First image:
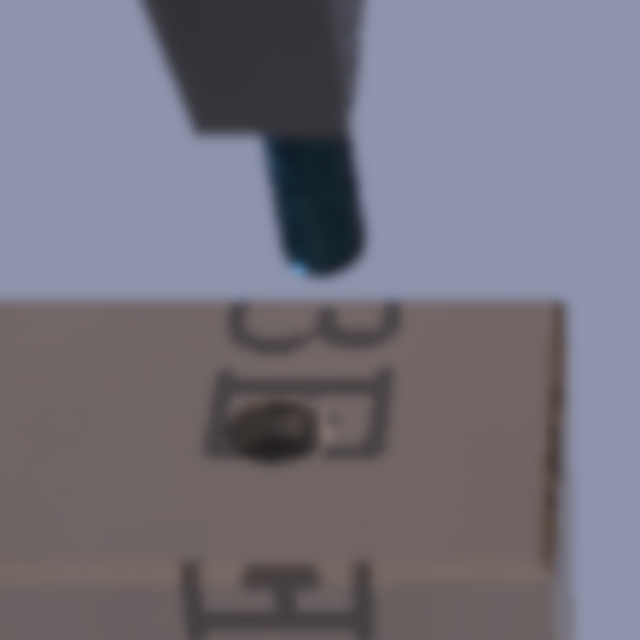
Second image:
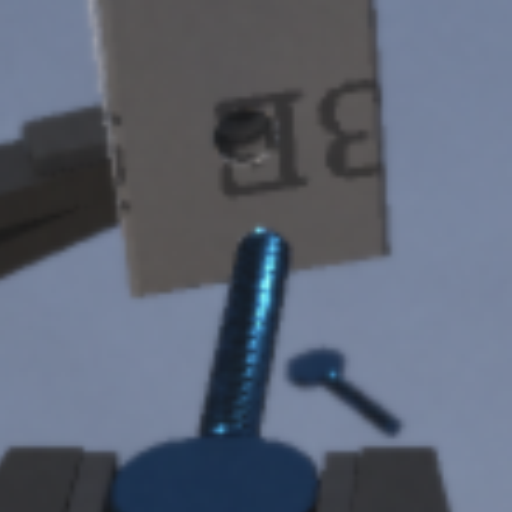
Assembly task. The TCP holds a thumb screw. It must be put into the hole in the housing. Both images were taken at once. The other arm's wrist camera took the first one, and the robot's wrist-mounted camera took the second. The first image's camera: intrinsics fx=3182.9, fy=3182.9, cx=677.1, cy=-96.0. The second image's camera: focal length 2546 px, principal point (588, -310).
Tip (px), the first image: (324, 246)
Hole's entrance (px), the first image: (278, 429)
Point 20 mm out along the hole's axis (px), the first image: (248, 72)
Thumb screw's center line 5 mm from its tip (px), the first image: (312, 174)
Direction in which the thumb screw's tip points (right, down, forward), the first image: [0.02, 0.71, 0.71]
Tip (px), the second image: (264, 251)
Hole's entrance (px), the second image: (245, 136)
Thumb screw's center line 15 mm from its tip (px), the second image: (238, 384)
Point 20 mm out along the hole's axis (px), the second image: (282, 296)
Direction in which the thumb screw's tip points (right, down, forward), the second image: [0.00, -0.37, 0.93]
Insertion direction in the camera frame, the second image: [-0.25, -0.38, 0.89]
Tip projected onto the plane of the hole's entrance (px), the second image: (245, 168)
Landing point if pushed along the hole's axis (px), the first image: (337, 431)
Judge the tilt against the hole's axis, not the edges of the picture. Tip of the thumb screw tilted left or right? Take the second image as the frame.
Right
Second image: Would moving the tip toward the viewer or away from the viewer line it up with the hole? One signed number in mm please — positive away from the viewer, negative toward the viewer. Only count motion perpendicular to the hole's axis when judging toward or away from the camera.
-2.7
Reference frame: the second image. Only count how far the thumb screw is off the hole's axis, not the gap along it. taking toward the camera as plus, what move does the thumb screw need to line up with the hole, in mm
+2.7 mm
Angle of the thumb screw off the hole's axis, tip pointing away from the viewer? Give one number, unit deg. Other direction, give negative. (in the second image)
3
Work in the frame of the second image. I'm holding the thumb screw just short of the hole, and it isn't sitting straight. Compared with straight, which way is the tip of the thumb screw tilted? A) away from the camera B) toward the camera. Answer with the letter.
A
